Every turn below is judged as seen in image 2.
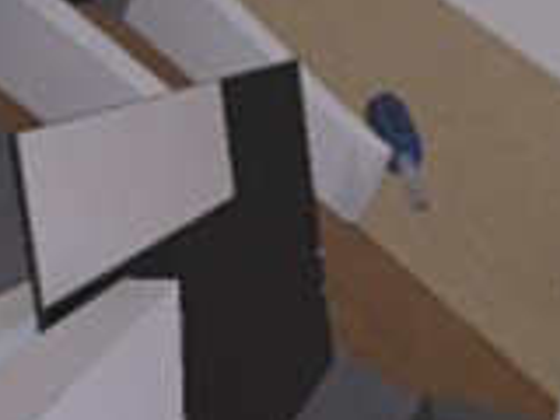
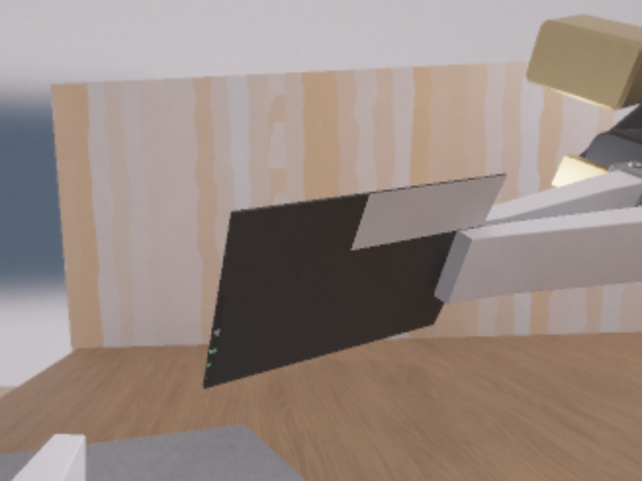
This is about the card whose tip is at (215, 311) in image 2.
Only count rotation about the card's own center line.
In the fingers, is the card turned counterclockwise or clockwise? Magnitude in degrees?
6 degrees clockwise

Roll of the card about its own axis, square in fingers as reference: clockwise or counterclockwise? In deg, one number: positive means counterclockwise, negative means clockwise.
-6
